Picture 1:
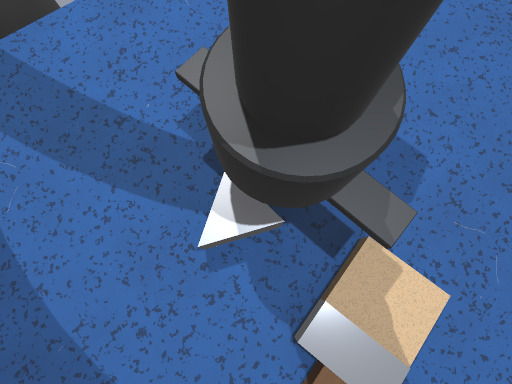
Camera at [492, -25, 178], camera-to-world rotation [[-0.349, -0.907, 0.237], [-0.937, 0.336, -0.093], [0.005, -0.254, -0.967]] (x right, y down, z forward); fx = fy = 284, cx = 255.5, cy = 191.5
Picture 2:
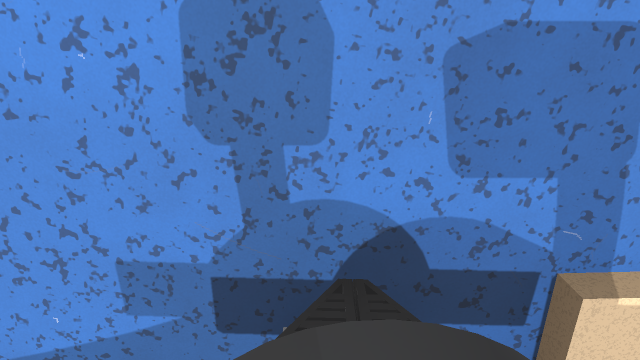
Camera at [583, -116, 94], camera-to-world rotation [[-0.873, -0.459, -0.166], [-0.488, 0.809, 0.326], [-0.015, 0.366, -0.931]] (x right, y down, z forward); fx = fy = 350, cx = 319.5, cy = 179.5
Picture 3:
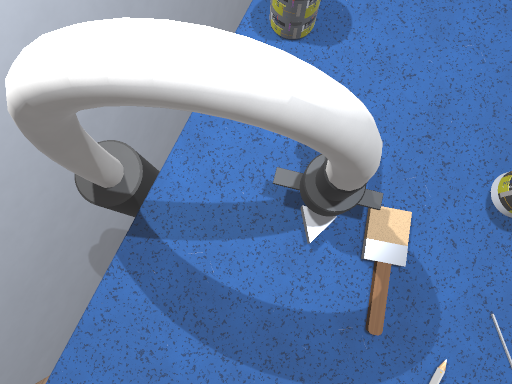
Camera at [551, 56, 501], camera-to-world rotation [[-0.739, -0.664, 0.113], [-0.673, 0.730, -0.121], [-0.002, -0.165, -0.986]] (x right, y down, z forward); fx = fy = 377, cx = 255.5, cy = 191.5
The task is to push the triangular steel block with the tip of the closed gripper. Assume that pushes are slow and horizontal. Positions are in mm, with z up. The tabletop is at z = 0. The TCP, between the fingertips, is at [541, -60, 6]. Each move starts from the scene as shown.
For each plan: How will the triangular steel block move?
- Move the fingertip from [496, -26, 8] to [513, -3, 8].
It slides, and turns clockwise by about 25° (seen from above).
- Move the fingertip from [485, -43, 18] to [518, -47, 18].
It slides, and turns counterclockwise by about 30° (seen from above).
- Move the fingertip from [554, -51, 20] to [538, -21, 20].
It slides, and turns counterclockwise by about 30° (seen from above).
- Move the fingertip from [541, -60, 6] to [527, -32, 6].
It slides along with almost no turn.
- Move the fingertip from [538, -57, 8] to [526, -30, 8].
It slides along with almost no turn.
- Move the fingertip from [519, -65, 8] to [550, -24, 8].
It slides, and turns counterclockwise by about 20° (seen from above).
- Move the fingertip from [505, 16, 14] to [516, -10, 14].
It slides along with almost no turn.
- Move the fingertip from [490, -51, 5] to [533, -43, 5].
It slides, and turns counterclockwise by about 75° (seen from above).
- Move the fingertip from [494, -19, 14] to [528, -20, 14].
It slides, and turns clockwise by about 55° (seen from above).
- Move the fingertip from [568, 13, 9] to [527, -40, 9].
It slides, and turns clockwise by about 65° (seen from above).
